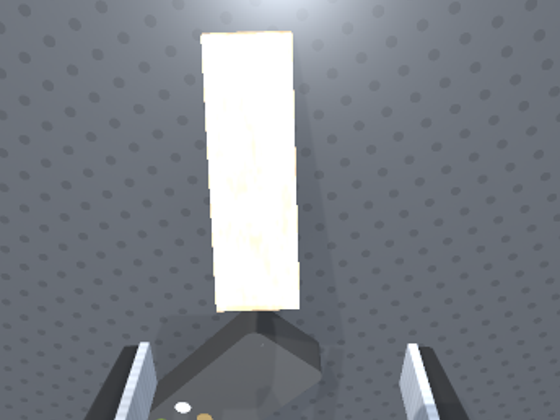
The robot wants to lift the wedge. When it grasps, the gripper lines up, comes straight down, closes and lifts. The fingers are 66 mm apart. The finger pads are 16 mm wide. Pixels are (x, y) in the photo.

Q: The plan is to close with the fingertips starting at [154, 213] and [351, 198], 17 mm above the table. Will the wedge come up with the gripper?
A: Yes.
